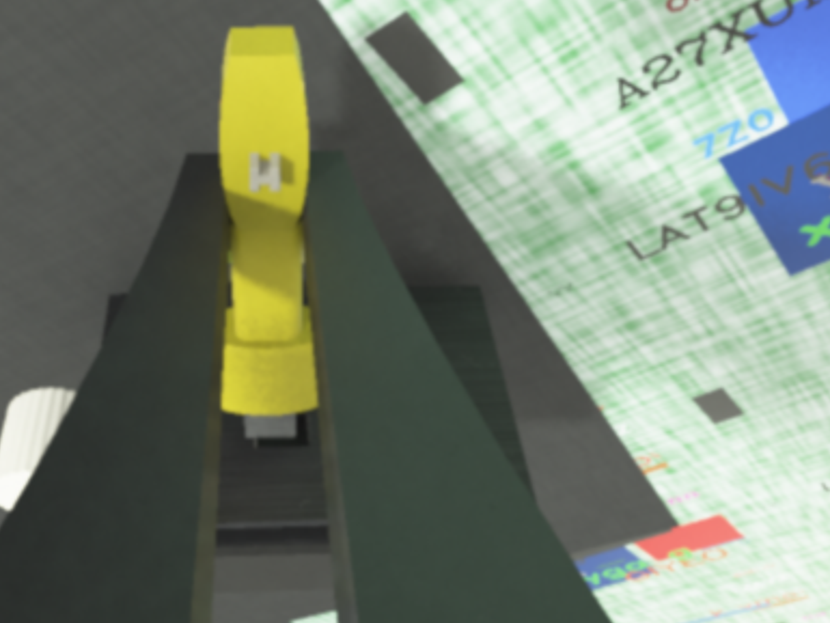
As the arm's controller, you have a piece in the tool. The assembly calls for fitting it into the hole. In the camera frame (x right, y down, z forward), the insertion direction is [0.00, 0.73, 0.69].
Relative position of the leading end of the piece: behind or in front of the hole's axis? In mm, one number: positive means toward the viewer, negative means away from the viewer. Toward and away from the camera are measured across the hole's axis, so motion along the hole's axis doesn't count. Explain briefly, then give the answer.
Tip at (270, 416), hole at (281, 421)
Gap along the axis ≈ 5.9 mm
Pushed straight in, it lands at (270, 432)
Its miss has a component of 10.3 px toward the viewer
Scale that way ≈ 4.59 px/mm
Offset = 10.3 / 4.59 = 2.2 mm
Answer: 2.2
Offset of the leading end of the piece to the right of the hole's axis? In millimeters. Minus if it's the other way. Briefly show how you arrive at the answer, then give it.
Tip at (270, 416), hole at (281, 421)
Gap along the axis ≈ 5.9 mm
Pushed straight in, it lands at (270, 432)
Its miss has a component of 11.4 px to the left
Scale that way ≈ 5.01 px/mm
Offset = 11.4 / 5.01 = 2.3 mm
Answer: -2.3
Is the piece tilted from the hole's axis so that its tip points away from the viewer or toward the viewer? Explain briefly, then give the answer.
If it were straight, the piece would be seen about 30° from end-on
It's seen about 35° from end-on
Its rear end leans 35 - 30 = 5° away from the viewer, so its tip points toward the viewer
Answer: toward
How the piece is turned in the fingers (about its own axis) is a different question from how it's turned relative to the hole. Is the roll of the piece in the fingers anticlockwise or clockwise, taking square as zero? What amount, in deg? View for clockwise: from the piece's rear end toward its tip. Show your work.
Across its tip, its midline runs from (247, 417) to (293, 416)
Square in the fingers, that would run from (247, 417) to (293, 416)
So it's rolled about 0°
Answer: 0°
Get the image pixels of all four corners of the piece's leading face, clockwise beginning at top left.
(247, 398), (292, 397), (294, 436), (247, 437)
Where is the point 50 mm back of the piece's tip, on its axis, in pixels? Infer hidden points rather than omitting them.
(265, 222)
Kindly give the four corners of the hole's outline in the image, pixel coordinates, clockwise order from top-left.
(255, 399), (306, 397), (309, 445), (255, 446)
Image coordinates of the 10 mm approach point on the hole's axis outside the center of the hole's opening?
(281, 394)
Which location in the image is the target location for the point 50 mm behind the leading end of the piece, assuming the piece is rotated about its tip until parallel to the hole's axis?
(266, 245)
